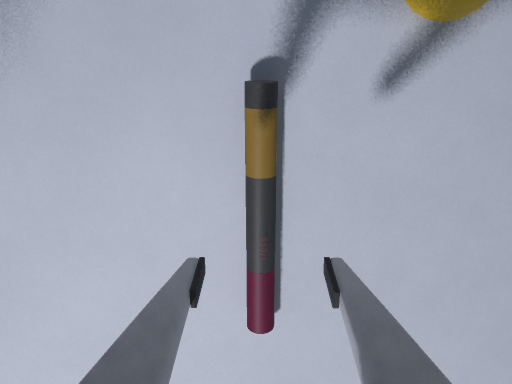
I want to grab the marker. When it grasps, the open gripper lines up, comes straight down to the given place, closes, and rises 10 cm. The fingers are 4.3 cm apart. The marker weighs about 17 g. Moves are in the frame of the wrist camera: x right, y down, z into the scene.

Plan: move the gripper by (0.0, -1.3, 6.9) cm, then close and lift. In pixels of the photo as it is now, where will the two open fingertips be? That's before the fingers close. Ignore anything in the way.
(221, 217) and (301, 217)

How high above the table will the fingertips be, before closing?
0.8 cm

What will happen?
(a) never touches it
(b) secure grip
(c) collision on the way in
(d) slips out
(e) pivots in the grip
b
